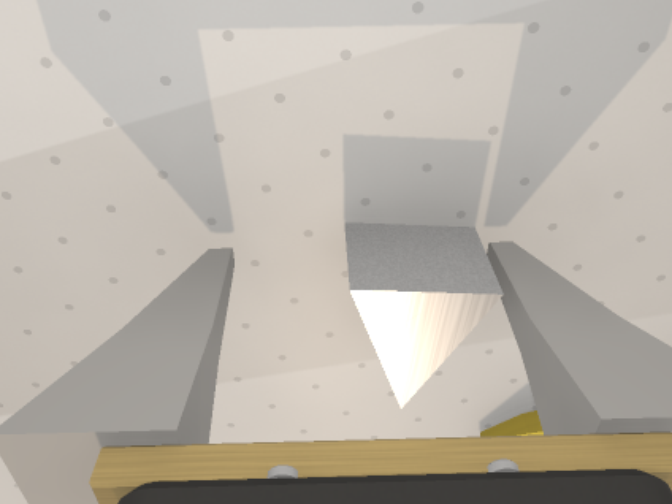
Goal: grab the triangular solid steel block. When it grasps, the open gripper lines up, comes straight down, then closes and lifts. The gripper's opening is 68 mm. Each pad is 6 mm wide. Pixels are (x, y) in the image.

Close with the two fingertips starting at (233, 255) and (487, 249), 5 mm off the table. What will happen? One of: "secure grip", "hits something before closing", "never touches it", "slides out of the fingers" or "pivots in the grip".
secure grip
